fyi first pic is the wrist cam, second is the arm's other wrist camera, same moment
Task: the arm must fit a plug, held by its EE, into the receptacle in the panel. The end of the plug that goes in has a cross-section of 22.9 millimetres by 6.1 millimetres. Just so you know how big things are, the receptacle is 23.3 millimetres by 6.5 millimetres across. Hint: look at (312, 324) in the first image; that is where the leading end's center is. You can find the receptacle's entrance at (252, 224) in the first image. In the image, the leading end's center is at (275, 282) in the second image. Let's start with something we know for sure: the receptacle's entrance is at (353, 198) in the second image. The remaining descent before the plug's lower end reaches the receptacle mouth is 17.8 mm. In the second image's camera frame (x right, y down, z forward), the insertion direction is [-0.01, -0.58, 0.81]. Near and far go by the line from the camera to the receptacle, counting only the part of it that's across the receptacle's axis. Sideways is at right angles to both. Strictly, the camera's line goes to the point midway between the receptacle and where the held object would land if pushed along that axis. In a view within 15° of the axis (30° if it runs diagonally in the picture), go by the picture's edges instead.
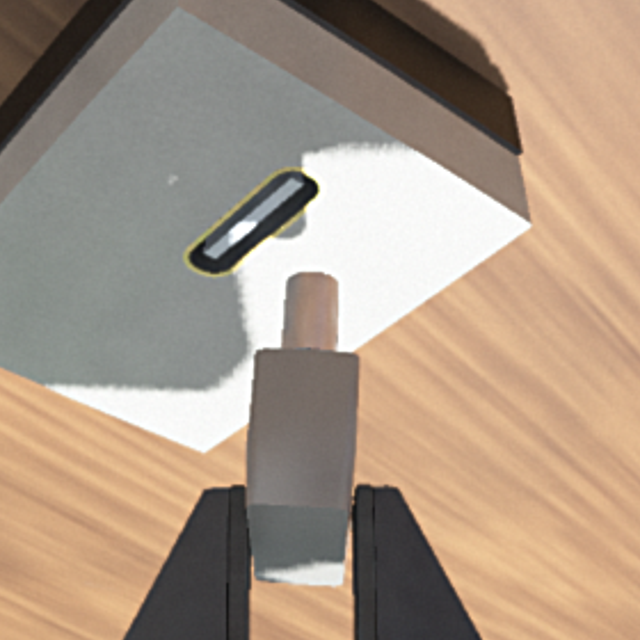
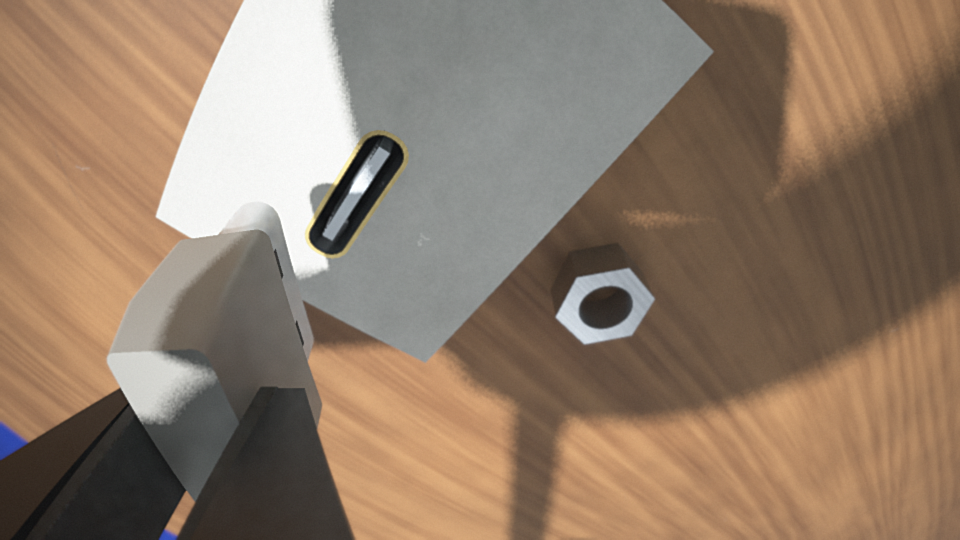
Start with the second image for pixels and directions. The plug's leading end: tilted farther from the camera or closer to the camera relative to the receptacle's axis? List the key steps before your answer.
If it were straight, the plug would be seen about 42° from end-on
It's seen about 36° from end-on
Its tail end leans 42 - 36 = 6° closer to the camera, so its leading end points farther from the camera
Answer: Farther
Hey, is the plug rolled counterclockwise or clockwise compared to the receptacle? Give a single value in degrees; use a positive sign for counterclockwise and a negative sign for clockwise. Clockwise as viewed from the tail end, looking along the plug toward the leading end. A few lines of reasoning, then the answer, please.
Across its leading end, its midline runs from (254, 284) to (297, 280)
Matched to the receptacle, that would run from (255, 271) to (295, 293)
So it's rolled about 40° counterclockwise
Answer: 40
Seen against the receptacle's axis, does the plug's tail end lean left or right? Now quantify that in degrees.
1 degree right
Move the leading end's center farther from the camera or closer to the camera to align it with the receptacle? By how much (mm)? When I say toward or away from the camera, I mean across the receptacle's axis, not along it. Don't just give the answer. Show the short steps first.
The second image: leading end at (275, 282), receptacle at (353, 198)
The first image: leading end at (312, 324), receptacle at (252, 224)
Let g be the gap along the axis, d the offset away from the second image's camera, and s the offset to the right in the second image
s ≈ -5.0 mm
In the second image it looks 13.7 mm out along the axis: 0.5 g + 0.86 d + 0.05 s = 13.7
In the first image it looks 11.6 mm out along the axis: 0.74 g - 0.57 d - 0.35 s = 11.6
Solving: g = 17.8 mm, d = 5.9 mm
Answer: 5.9 mm closer
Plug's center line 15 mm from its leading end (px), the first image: (305, 438)
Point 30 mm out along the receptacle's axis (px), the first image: (248, 422)
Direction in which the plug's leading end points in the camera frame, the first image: [0.08, -0.83, 0.55]
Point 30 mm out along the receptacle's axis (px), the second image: (300, 333)
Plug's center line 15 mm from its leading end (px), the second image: (241, 357)
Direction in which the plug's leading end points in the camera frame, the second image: [-0.08, -0.50, 0.86]
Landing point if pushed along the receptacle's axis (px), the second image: (309, 214)
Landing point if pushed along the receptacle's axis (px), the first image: (310, 213)
